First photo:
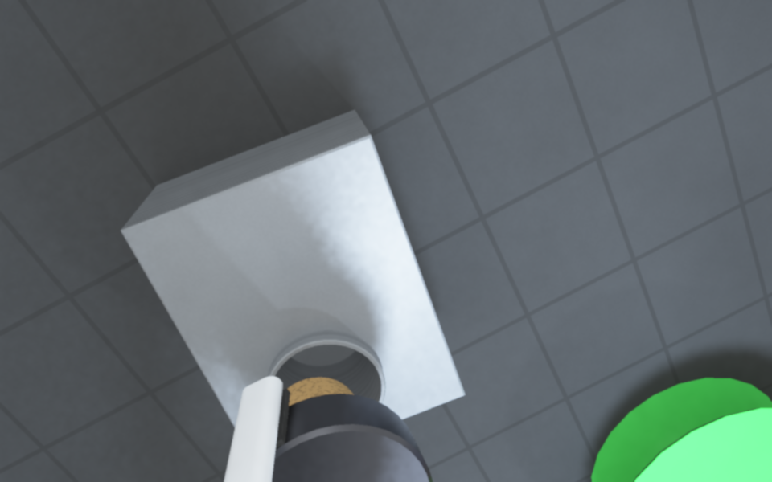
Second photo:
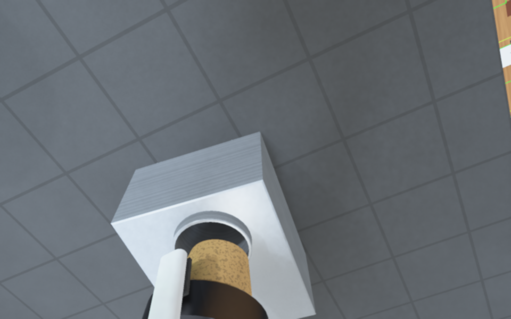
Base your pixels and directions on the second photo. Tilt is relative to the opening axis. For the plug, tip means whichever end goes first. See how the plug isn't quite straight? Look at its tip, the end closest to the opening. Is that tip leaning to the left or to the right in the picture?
Right

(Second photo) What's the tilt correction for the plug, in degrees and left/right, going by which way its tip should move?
5° left

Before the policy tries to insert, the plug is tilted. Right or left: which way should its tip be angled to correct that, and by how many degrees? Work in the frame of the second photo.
Left, 5 degrees

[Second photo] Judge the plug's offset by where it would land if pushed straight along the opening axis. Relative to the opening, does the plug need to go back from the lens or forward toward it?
Back from the lens, 3 mm.

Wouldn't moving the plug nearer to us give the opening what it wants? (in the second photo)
No

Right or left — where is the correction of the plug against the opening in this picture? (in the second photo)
Left

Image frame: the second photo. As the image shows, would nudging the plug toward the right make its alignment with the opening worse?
Yes

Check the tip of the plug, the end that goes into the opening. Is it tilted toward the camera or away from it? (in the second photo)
Toward the camera

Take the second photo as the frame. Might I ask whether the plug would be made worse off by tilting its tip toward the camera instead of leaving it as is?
Yes
